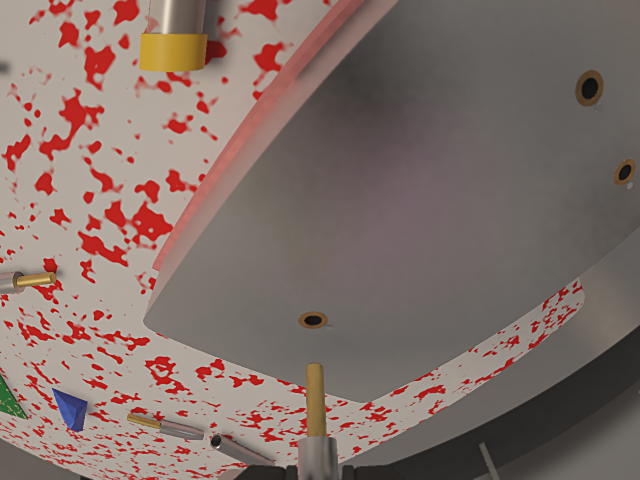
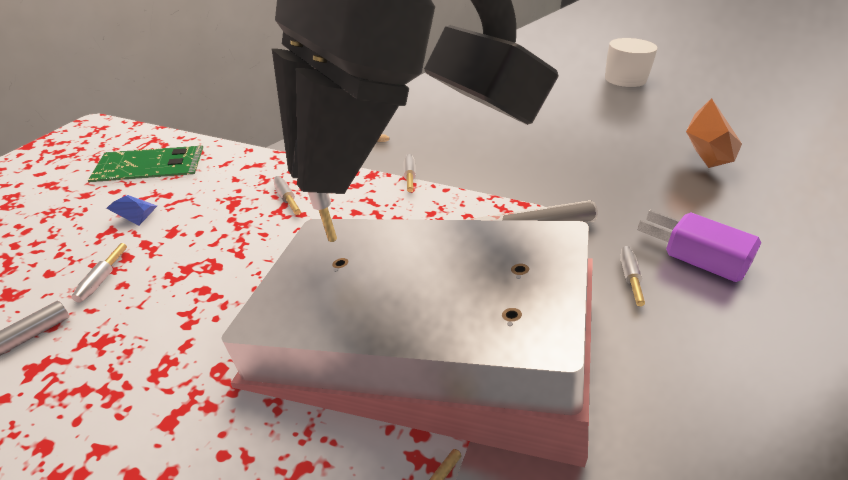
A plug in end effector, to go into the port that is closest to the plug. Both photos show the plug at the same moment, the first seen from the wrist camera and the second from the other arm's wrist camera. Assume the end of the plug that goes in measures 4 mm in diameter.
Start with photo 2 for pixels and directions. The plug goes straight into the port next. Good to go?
Yes. It's lined up and straight, so slide it straight in.
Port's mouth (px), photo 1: (313, 320)
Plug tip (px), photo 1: (314, 365)
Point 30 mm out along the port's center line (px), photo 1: (317, 438)
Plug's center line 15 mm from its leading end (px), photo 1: (316, 428)
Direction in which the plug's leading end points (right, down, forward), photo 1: [-0.04, -0.66, 0.75]
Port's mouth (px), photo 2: (340, 263)
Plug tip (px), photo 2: (332, 240)
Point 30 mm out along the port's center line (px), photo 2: (322, 205)
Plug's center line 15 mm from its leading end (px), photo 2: (323, 210)
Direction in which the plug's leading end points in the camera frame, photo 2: [0.16, 0.81, 0.57]
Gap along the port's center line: 13 mm
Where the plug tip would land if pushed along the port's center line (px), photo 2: (340, 263)
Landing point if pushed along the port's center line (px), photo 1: (312, 320)
